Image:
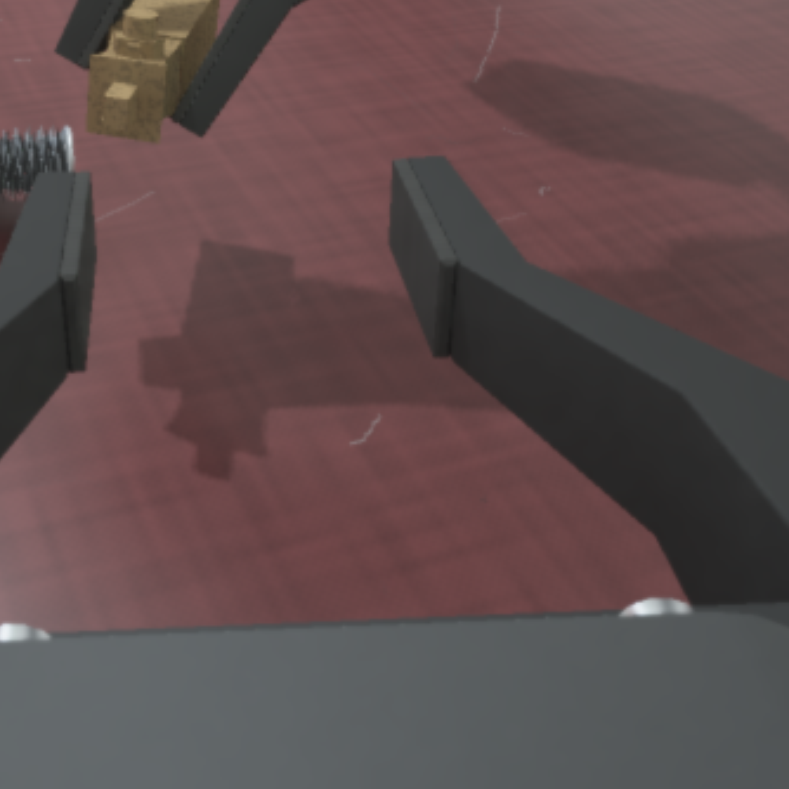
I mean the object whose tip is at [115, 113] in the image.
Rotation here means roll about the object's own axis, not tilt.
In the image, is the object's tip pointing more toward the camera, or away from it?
toward
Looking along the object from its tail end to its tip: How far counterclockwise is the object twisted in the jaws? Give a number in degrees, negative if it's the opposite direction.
-22
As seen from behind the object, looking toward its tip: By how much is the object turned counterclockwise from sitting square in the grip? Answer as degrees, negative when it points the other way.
-22
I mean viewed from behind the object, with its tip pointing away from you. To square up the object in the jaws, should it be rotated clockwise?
no
